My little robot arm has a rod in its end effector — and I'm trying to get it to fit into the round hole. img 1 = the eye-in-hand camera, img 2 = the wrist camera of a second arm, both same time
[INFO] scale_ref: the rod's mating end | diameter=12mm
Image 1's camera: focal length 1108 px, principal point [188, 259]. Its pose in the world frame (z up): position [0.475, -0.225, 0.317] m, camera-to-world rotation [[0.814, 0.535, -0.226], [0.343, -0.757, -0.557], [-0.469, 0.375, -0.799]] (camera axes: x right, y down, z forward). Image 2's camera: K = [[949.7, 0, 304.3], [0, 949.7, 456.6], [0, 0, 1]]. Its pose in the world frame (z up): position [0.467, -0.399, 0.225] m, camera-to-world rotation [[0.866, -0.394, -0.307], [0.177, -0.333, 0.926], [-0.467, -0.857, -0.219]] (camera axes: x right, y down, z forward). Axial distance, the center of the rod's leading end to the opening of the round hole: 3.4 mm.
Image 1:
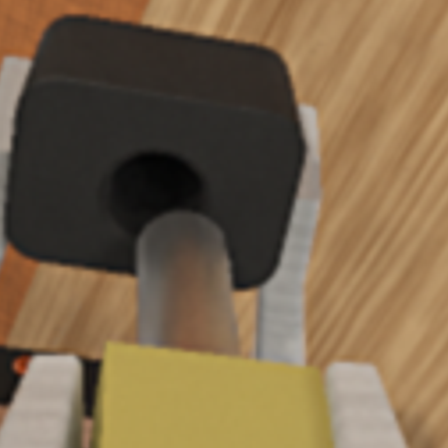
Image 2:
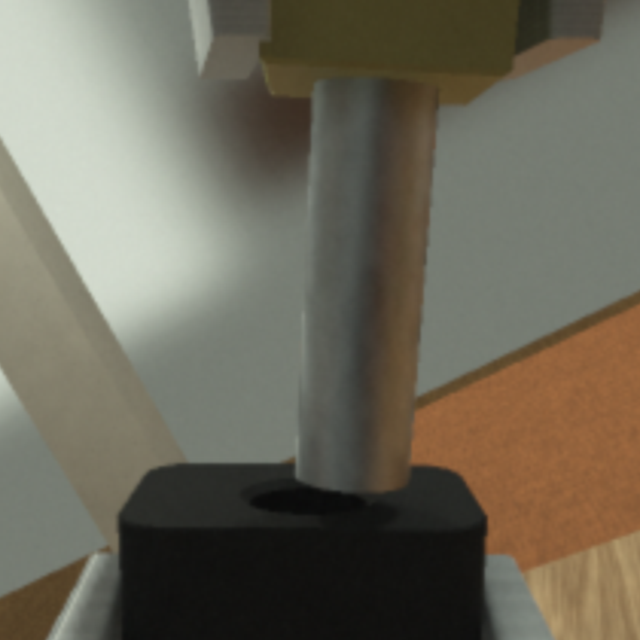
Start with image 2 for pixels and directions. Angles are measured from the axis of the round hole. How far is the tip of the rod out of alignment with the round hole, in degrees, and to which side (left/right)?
3 degrees, left
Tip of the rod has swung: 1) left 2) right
1
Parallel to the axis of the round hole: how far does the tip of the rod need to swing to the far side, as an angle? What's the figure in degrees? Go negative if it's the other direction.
0
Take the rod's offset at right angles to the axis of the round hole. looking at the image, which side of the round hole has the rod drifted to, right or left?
right
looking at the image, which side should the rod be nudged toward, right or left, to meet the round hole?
left
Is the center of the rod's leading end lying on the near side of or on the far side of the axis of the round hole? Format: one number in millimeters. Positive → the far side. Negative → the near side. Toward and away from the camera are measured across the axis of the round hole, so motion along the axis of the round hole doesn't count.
-5
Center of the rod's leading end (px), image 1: [181, 251]
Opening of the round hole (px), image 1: [154, 200]
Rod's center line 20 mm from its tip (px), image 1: [187, 335]
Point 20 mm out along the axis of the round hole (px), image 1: [150, 276]
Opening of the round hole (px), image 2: [308, 494]
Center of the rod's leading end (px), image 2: [351, 476]
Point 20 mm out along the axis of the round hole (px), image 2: [309, 312]
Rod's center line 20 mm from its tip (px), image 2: [363, 283]
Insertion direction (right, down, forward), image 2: [-0.01, 0.97, 0.23]
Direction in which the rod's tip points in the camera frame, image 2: [-0.05, 0.97, 0.24]
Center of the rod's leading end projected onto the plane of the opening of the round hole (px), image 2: [351, 508]
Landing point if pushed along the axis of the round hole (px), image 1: [181, 238]
